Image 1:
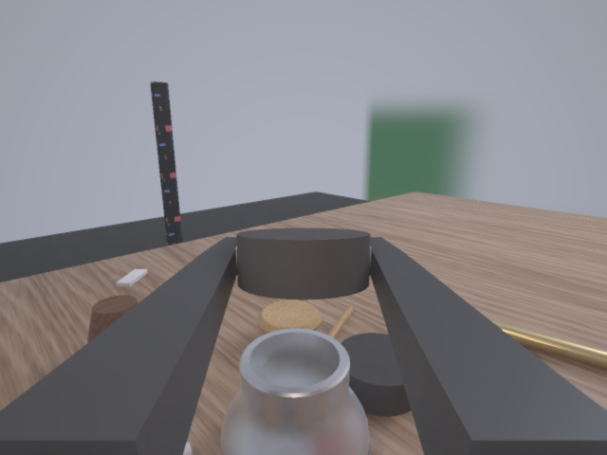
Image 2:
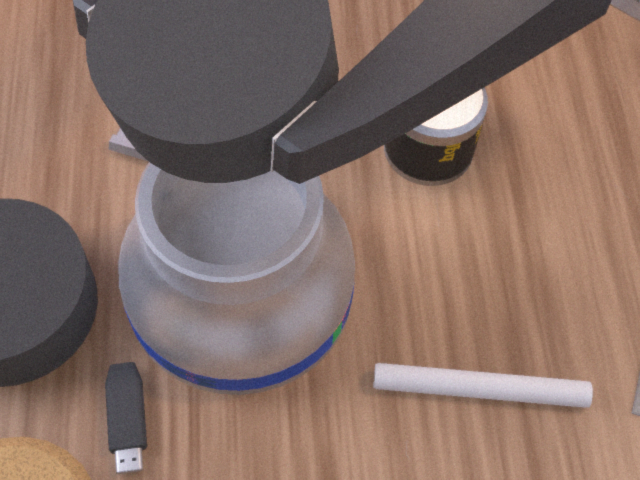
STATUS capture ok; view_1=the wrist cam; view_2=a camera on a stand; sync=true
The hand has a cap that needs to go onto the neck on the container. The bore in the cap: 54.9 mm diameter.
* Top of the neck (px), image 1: (294, 356)
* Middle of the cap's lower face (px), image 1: (303, 282)
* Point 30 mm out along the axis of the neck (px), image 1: (294, 301)
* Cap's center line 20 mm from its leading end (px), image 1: (303, 237)
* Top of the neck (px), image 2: (229, 196)
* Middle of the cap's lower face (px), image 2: (225, 78)
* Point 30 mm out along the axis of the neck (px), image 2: (222, 136)
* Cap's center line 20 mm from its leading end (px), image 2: (209, 36)
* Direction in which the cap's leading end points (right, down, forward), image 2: [0.10, 0.34, 0.93]
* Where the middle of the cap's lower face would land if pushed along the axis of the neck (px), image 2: (234, 171)
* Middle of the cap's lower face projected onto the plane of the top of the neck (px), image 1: (303, 365)
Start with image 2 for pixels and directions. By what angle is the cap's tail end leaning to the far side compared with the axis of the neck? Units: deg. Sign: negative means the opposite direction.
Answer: -8
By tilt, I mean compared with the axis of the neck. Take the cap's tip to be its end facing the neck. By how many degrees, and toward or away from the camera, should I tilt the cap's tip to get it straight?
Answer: 8 degrees, toward the camera.
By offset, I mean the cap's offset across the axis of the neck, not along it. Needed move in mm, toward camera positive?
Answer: 8 mm
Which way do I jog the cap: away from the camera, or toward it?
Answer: toward
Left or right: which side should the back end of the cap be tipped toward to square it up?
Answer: Right
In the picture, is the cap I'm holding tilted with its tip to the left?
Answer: No
